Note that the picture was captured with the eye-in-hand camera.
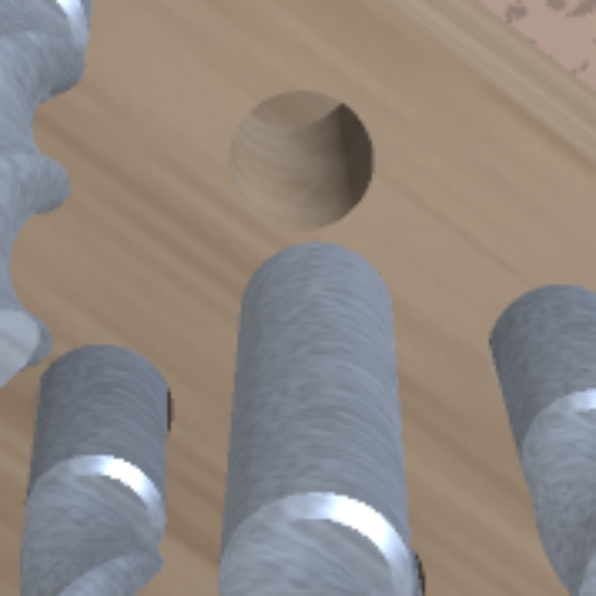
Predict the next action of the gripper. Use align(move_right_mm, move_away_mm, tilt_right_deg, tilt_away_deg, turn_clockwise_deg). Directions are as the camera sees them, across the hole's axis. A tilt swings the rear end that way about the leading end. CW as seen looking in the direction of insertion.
align(0.1, -0.8, 2, 3, 0)
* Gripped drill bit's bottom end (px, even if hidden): (316, 310)
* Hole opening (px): (301, 161)
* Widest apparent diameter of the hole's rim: 145 px
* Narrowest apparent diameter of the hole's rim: 139 px
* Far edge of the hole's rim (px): (309, 230)
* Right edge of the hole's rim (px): (373, 153)
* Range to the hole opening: 18.5 cm
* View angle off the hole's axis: 17 degrees
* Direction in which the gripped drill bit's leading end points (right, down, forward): [0.00, -0.36, 0.93]
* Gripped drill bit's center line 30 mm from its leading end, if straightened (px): (342, 542)
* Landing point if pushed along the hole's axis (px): (300, 173)
